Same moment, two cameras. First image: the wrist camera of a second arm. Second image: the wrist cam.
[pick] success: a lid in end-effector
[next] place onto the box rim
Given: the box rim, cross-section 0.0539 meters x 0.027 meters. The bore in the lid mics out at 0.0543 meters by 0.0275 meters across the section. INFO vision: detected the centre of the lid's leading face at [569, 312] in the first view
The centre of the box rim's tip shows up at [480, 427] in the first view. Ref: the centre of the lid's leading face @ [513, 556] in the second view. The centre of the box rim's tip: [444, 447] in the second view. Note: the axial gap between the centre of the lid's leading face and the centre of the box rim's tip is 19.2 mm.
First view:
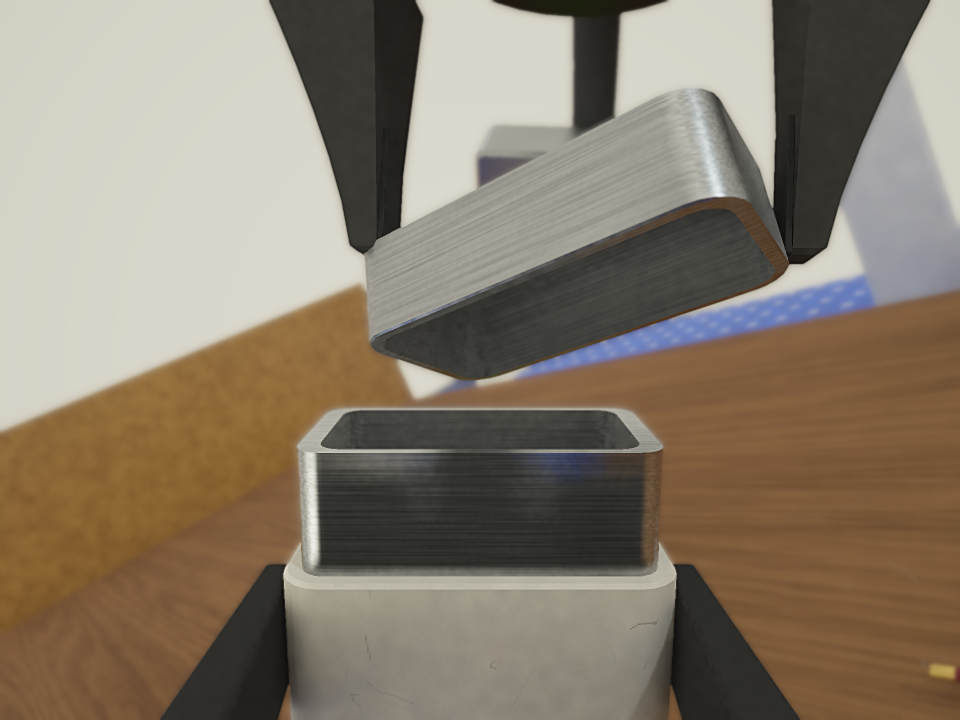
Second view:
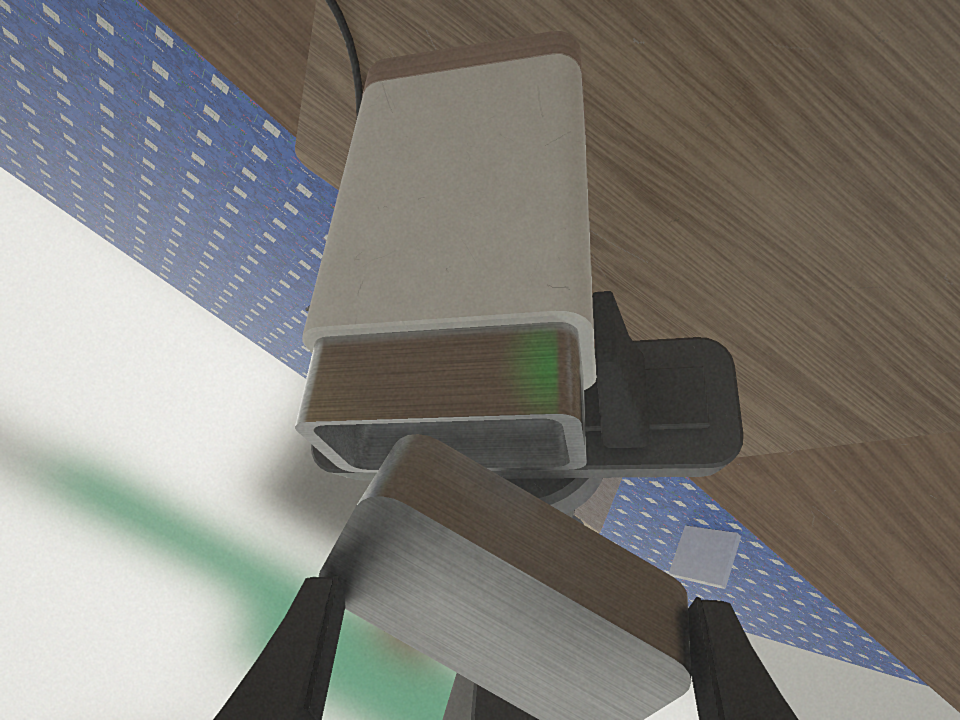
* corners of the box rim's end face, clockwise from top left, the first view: [330, 407], [629, 407], [670, 452], [289, 452]
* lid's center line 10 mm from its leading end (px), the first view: [559, 252]
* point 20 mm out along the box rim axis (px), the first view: [480, 303]
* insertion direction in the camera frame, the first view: [0.00, 0.99, 0.17]
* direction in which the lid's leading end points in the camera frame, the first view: [0.11, 0.93, -0.35]
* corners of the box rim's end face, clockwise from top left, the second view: [287, 422], [579, 413], [587, 469], [344, 472]
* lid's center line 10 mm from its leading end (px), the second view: [500, 601]
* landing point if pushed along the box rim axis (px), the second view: [516, 457]
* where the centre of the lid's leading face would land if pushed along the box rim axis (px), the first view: [567, 438]
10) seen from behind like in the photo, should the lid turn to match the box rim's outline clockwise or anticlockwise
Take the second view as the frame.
anticlockwise
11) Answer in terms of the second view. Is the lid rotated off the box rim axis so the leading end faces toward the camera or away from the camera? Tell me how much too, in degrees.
28° away
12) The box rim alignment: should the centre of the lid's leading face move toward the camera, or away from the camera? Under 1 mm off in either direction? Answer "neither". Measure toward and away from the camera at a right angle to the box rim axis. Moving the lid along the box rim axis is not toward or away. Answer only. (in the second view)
toward
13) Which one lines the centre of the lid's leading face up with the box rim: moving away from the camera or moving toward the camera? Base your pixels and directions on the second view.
toward
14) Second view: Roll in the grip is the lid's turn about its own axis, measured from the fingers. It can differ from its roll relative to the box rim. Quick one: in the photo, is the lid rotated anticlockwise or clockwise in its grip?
It's rotated clockwise in its grip.
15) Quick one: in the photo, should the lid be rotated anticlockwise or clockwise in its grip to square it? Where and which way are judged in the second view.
It should be rotated anticlockwise in its grip.
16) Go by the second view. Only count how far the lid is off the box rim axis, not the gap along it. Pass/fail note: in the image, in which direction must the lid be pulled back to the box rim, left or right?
Left
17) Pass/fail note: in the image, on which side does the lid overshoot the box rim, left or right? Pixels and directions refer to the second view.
Right
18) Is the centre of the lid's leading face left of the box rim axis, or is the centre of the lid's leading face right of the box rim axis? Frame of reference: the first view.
right
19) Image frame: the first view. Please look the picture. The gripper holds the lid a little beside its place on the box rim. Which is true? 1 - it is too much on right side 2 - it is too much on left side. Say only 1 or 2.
1
